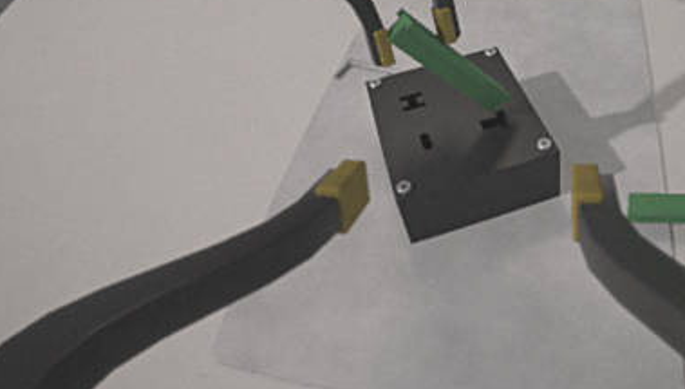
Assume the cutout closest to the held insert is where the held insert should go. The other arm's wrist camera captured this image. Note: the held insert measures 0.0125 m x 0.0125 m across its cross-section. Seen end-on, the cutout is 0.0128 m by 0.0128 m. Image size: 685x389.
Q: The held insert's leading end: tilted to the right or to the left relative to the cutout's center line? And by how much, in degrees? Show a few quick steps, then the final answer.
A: Leading end at (498, 101)
50 mm back along its center line: (436, 55)
If it were straight, that would be at (490, 15)
The difference has a component of 57.3 px to the left
At about 2.32 px/mm, that's 57.3 / 2.32 = 24.7 mm
Its back end leans asin(24.7 / 50) = 30° that way, so its leading end points to the right
=> Right, 30°
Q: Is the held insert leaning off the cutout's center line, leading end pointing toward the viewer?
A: No
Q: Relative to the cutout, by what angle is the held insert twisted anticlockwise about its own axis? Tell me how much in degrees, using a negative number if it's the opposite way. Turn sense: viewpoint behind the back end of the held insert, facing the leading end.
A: +10
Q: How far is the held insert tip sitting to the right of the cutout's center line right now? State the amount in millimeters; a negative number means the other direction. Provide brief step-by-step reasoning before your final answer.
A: Leading end at (498, 101), cutout at (494, 121)
Gap along the axis ≈ 8.4 mm
Pushed straight in, it lands at (500, 114)
Its miss has a component of 6.3 px to the right
Scale that way ≈ 2.01 px/mm
Offset = 6.3 / 2.01 = 3.1 mm
=> +3.1
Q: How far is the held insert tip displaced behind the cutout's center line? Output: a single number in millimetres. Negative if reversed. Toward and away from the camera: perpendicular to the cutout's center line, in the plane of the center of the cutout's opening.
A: +4.8
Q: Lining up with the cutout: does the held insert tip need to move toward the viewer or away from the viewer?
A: Toward
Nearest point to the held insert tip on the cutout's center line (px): (493, 108)
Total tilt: 34°
